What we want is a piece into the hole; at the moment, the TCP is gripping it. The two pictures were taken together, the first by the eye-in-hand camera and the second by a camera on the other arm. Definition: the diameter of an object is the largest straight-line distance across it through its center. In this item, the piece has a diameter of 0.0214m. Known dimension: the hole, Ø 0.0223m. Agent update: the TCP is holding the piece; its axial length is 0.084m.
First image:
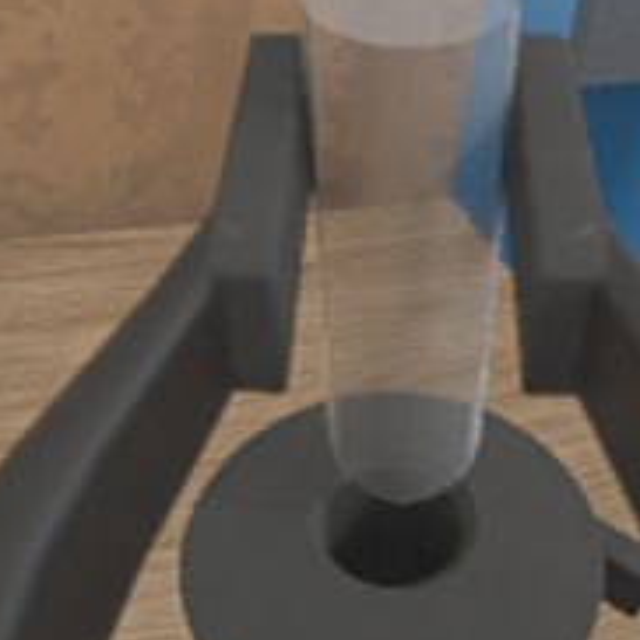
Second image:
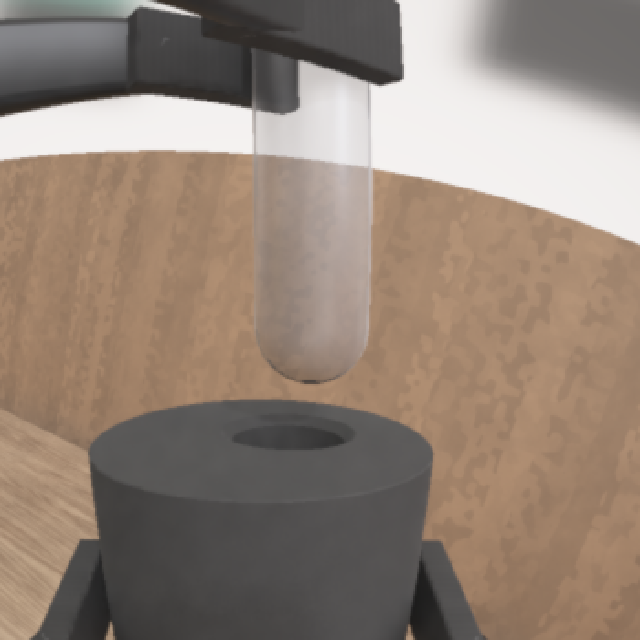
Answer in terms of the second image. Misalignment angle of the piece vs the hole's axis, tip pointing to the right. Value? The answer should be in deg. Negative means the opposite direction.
0

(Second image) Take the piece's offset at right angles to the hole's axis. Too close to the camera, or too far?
Too far.

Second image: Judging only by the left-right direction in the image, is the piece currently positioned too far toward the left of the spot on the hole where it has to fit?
No
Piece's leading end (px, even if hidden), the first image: (403, 466)
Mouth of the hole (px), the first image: (392, 519)
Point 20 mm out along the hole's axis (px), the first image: (392, 450)
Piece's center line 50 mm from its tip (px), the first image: (407, 234)
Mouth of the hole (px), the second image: (288, 430)
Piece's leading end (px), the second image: (310, 382)
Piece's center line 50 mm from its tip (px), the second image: (312, 126)
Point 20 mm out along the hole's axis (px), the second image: (289, 327)
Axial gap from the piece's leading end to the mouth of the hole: 9.4 mm
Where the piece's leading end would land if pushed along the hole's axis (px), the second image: (309, 428)
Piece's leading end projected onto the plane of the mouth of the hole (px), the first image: (403, 498)

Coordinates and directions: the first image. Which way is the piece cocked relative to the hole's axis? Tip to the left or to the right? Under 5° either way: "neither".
neither
